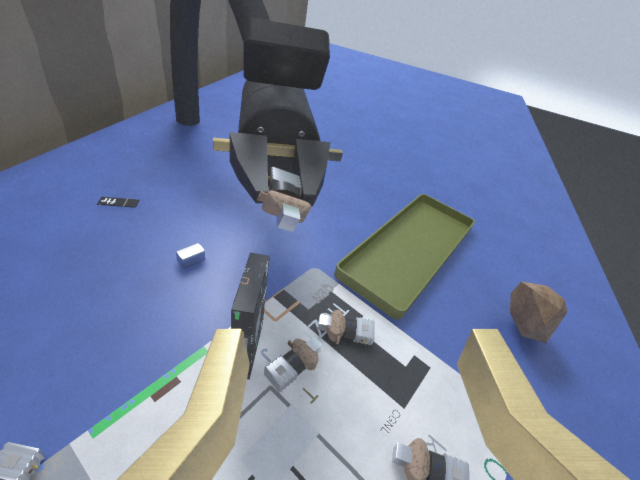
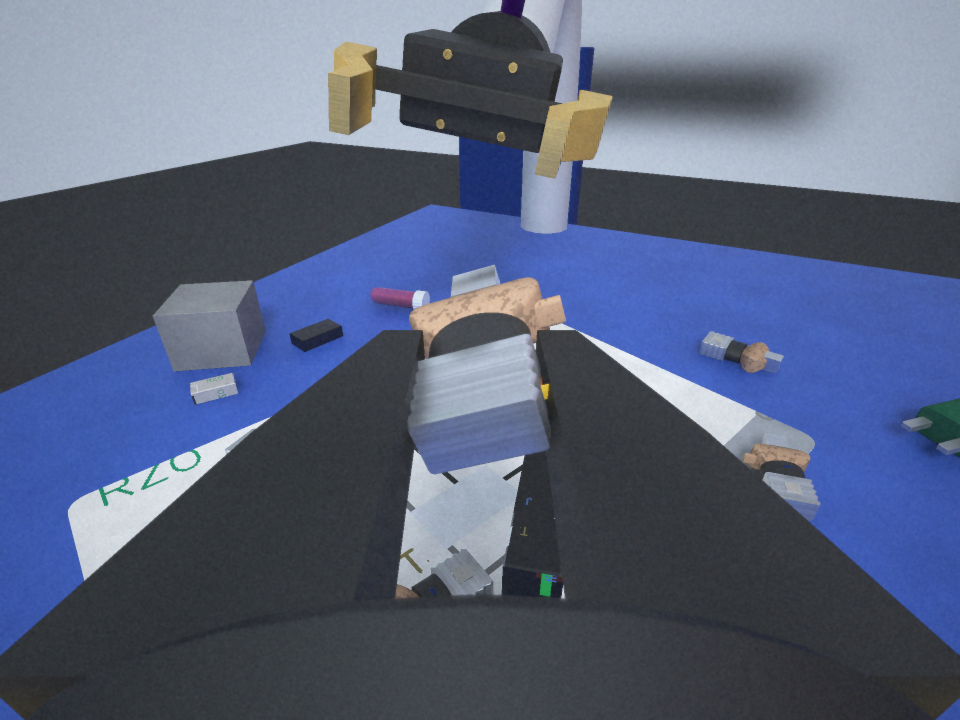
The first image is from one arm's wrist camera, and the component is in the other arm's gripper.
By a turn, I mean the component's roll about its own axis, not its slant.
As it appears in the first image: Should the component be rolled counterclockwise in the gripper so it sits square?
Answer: Yes

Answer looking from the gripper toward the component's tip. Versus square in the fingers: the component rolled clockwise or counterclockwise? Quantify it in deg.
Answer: 17° counterclockwise
